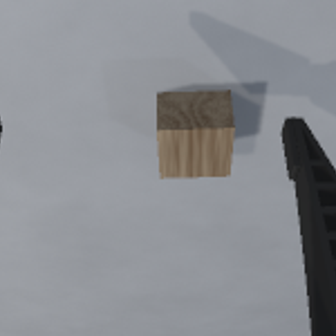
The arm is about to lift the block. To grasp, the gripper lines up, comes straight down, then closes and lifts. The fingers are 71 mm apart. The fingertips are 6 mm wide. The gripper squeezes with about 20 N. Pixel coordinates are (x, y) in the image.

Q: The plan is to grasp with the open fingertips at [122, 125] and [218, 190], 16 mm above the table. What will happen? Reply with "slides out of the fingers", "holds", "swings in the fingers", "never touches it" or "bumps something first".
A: slides out of the fingers
